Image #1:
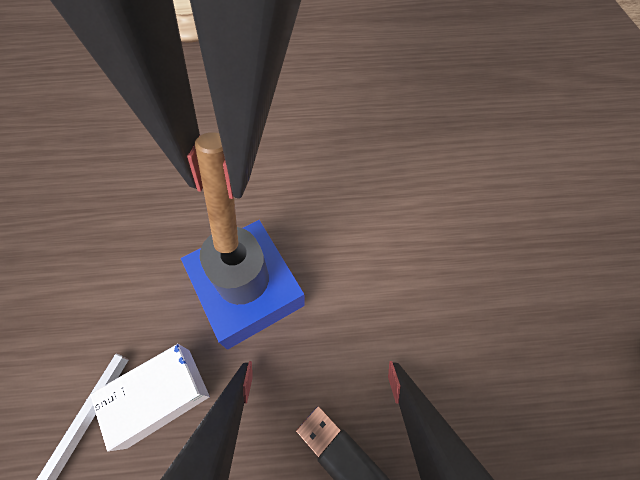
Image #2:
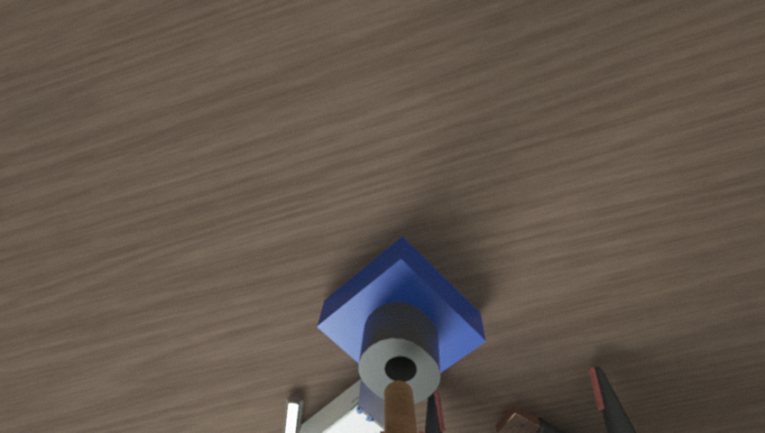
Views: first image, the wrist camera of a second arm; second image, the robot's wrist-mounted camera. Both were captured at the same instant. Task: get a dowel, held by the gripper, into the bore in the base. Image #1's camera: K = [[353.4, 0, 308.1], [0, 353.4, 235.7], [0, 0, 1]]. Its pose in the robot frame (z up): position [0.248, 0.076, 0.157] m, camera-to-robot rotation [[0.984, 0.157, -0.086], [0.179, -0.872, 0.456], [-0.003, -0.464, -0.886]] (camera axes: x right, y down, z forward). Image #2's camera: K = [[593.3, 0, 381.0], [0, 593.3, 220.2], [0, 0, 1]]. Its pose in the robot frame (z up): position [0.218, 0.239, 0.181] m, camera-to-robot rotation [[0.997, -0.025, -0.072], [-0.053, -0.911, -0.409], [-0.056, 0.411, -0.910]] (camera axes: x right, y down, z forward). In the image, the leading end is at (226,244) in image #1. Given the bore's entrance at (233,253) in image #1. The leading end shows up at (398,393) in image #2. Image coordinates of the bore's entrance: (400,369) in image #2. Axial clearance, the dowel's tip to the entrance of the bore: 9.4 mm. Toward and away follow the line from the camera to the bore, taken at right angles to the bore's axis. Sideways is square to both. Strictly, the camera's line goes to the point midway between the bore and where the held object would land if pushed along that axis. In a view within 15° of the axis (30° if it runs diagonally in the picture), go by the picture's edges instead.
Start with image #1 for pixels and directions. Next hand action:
Swing the dowel's tail end 10° left and 7° toward the camera, pivoting on its leading end. Move the dowel 1.0 mm right and 0.5 mm away from the camera. Then push it straight in.
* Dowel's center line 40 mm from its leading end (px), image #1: (213,152)
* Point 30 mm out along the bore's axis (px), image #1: (214,211)
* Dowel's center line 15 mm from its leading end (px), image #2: (399,421)
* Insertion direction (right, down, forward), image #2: [0.06, -0.41, 0.91]
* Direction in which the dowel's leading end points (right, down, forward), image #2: [0.00, -0.22, 0.98]
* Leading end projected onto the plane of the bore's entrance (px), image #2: (399,372)
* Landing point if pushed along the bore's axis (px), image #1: (231,255)
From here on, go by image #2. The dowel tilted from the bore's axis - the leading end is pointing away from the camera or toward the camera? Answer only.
Away
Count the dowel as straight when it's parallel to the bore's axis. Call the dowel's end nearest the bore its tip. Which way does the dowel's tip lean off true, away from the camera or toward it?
Away
